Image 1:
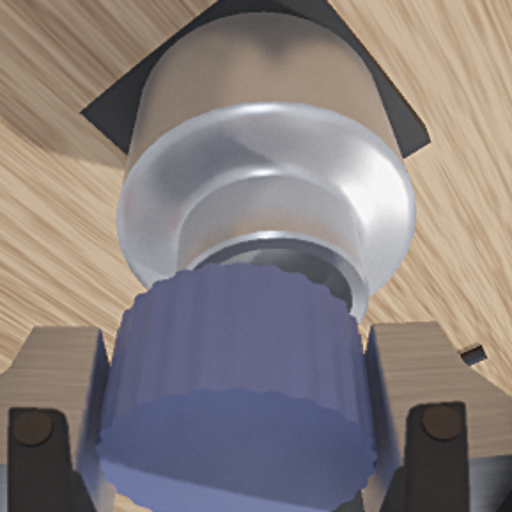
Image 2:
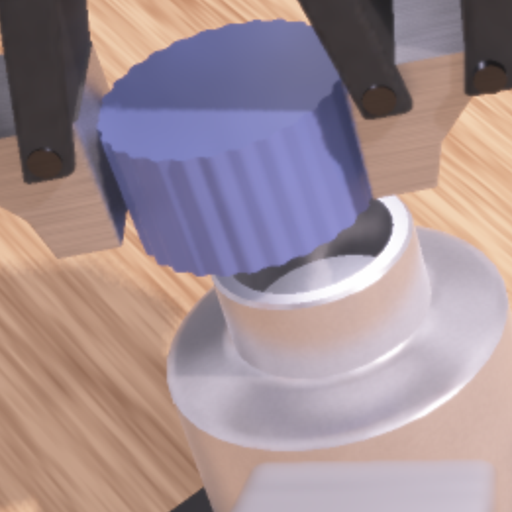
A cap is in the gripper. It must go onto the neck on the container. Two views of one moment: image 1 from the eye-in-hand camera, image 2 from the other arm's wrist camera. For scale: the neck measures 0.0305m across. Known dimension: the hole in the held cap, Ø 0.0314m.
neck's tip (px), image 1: [272, 308]
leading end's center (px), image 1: [238, 353]
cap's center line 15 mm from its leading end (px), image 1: [236, 440]
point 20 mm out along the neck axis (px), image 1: [279, 418]
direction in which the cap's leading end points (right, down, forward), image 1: [0.01, -0.64, 0.77]
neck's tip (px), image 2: [310, 239]
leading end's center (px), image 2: [260, 199]
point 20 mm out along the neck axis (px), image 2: [276, 129]
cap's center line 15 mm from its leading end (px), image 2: [230, 114]
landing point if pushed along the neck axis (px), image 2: [275, 246]
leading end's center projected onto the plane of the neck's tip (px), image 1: [238, 308]
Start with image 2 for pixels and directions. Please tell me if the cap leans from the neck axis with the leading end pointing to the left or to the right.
right
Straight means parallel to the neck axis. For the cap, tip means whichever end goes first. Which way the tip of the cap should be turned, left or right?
It should be turned to the left.
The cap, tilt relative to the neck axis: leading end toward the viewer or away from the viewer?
toward
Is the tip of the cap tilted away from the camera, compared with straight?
No
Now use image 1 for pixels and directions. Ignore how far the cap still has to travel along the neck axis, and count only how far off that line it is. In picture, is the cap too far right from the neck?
No
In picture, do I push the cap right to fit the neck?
Yes
